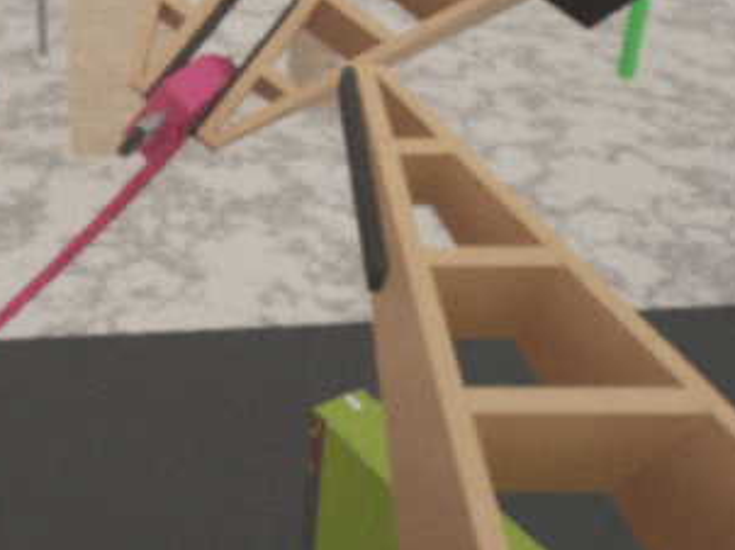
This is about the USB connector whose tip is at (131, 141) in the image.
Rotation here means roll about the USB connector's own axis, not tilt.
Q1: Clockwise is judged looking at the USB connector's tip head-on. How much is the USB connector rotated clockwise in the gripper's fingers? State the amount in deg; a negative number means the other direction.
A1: 6
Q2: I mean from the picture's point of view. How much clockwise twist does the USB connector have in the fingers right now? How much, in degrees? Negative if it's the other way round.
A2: 6
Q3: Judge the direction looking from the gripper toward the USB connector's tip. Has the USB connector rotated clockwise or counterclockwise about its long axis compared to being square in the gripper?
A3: counterclockwise
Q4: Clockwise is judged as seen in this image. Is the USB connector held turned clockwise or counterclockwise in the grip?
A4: clockwise
